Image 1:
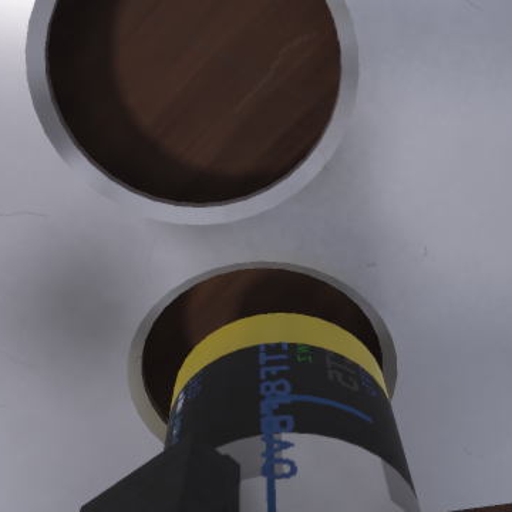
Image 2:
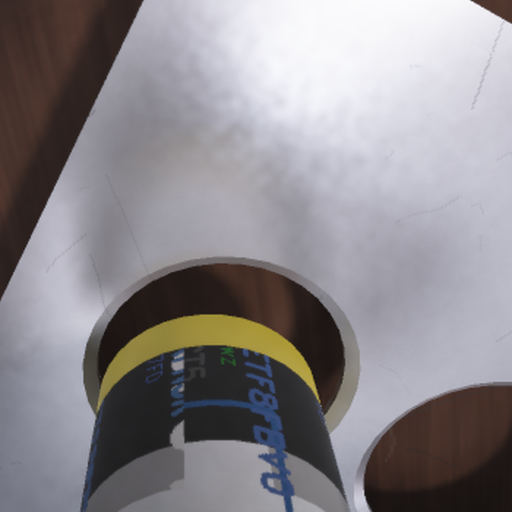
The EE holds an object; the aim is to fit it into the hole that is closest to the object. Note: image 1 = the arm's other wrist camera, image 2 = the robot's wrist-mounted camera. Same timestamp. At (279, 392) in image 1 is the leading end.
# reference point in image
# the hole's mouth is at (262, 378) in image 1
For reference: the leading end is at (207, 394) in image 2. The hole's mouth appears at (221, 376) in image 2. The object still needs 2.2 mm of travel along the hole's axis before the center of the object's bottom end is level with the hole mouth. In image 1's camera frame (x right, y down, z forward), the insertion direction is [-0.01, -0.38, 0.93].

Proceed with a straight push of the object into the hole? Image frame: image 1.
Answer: Not yet. Shift the object 2.5 mm left. Then slide it straight in.
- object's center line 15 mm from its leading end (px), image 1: (283, 472)
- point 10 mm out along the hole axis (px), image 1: (263, 426)
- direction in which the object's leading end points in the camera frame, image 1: [0.00, -0.37, 0.93]
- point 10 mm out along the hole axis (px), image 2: (225, 426)
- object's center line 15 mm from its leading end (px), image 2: (211, 478)
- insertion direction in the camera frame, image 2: [-0.01, -0.38, 0.93]
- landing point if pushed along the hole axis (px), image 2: (206, 384)
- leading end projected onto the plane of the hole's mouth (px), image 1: (278, 382)
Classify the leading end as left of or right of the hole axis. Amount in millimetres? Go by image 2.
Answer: left, 2.3 mm
